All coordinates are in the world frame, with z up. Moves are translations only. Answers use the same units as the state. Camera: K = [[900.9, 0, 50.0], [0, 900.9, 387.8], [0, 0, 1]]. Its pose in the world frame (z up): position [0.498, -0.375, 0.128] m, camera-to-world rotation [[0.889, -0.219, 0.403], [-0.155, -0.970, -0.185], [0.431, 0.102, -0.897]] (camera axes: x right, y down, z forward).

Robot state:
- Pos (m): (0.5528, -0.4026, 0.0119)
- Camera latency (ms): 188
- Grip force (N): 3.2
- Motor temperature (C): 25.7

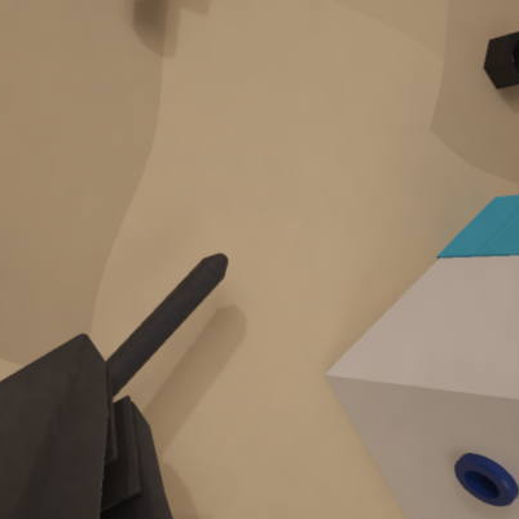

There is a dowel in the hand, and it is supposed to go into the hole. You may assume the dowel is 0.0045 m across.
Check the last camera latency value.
188 ms

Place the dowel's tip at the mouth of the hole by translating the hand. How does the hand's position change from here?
(0.0336, -0.0431, 0.0168)
